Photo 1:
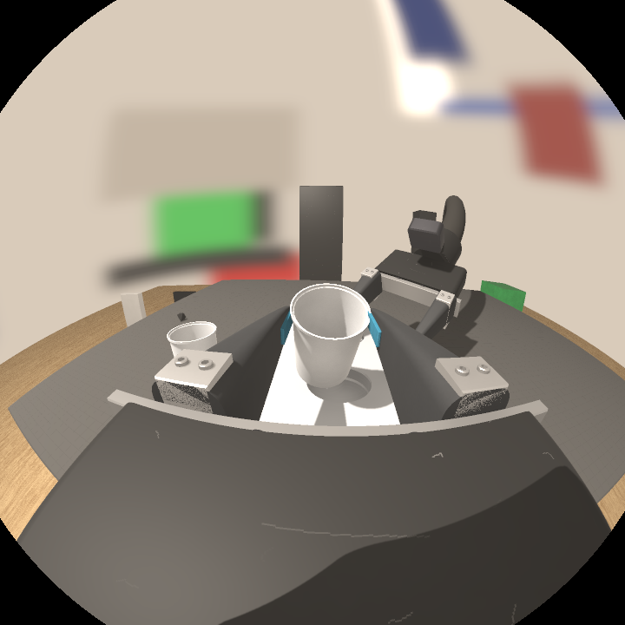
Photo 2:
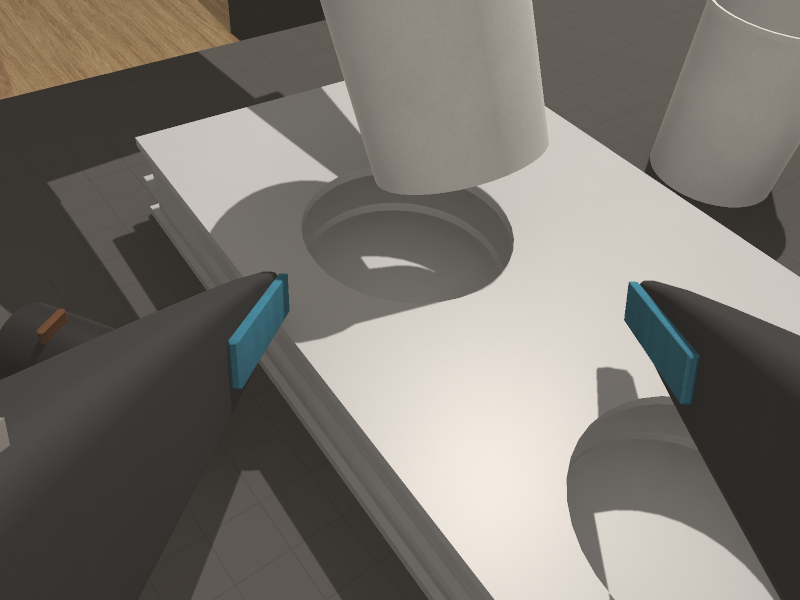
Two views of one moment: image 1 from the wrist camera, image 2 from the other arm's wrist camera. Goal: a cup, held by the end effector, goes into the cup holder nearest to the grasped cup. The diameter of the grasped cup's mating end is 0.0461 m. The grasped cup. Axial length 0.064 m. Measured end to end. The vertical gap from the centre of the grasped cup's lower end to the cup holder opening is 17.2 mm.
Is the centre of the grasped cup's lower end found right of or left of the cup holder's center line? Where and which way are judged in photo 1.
Left

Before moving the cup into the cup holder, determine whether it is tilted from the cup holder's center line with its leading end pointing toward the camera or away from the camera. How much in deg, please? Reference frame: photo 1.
Away, 25 degrees

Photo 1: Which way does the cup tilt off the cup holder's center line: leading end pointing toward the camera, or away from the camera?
Away

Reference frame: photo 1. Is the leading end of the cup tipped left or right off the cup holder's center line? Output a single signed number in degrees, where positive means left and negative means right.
5

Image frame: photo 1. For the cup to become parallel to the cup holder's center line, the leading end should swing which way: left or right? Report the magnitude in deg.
Right, 5 degrees

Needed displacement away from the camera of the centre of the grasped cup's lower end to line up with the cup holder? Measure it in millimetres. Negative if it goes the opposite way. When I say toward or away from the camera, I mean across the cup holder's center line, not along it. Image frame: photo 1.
-0.6
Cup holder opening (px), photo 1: (339, 381)
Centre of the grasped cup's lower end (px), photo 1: (323, 364)
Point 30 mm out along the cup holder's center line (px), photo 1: (341, 351)
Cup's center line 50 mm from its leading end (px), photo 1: (328, 323)
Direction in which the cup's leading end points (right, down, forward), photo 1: [-0.04, 0.71, 0.70]
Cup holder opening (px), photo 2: (408, 226)
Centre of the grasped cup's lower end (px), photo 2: (460, 158)
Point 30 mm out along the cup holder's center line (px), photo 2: (420, 130)
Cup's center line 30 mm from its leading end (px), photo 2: (435, 41)
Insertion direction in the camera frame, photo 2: [-0.08, 0.69, 0.72]
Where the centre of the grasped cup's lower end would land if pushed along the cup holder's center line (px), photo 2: (451, 209)
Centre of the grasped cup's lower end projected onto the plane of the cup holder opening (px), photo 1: (322, 380)
